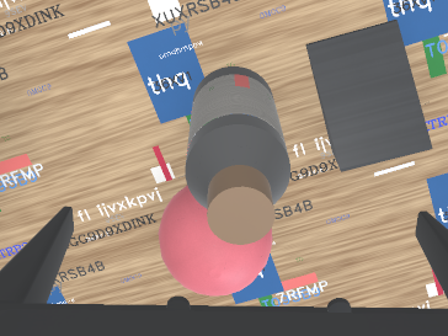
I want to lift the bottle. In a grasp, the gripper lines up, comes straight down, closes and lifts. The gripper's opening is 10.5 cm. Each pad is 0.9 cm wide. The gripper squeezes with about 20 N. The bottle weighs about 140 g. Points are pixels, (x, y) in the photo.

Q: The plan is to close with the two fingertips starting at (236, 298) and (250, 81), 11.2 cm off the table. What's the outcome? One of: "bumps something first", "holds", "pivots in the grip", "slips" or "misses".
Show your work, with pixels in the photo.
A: Way in: clear.
The fingers overlap it by 0.6 cm from their tips.
Width at the pads: 2.7 cm
Once gripped, the pads press on it head-on.
Weight: about 140 g
Center of mass: (235, 141), 0.1 cm horizontally from the middle of where it's gripped
The pads can hold that.
Answer: holds
